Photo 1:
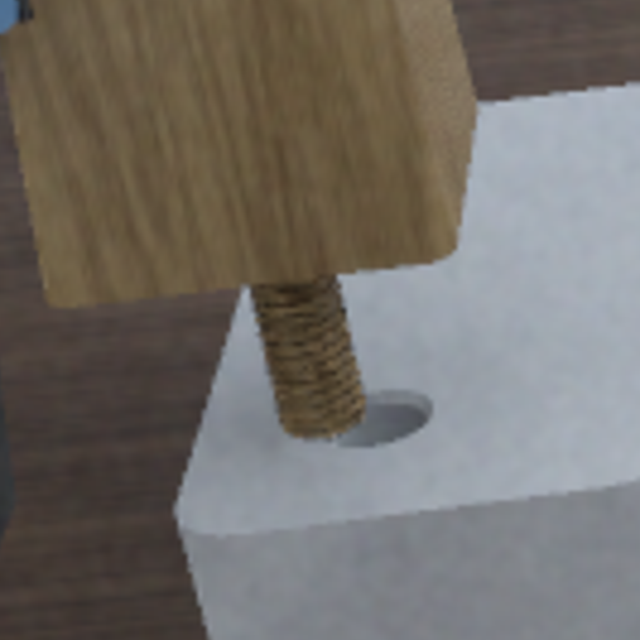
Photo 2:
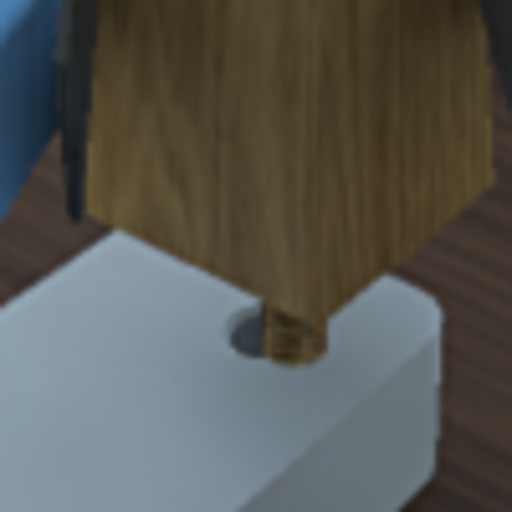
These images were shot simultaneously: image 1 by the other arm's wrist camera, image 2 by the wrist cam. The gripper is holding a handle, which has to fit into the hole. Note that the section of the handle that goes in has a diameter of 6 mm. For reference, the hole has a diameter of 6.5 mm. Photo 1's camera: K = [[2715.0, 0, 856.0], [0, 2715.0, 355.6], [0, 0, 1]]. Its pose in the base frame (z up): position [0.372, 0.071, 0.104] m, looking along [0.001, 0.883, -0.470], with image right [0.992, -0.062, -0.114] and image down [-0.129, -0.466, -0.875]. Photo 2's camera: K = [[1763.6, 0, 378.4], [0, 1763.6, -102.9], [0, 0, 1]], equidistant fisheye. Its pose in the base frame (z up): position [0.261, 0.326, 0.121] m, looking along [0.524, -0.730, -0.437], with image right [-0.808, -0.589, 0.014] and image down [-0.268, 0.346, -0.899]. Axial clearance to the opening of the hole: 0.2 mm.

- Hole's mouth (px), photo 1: [376, 418]
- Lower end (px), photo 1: [324, 419]
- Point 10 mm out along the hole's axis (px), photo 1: [346, 286]
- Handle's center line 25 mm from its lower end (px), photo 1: [247, 78]
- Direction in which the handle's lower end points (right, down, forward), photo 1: [0.10, 0.87, 0.48]
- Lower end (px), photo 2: [294, 347]
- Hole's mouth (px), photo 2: [266, 331]
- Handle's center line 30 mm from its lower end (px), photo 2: [289, 55]
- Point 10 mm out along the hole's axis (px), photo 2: [264, 242]
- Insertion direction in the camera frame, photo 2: [-0.01, 0.90, 0.44]
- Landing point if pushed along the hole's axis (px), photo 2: [294, 349]
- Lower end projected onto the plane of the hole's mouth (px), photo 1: [325, 421]

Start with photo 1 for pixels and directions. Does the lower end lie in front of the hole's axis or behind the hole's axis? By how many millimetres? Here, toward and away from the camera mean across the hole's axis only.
Behind, 1.2 mm

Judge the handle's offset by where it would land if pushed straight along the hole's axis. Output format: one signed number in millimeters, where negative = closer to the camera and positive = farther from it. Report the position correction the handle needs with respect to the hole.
-1.2
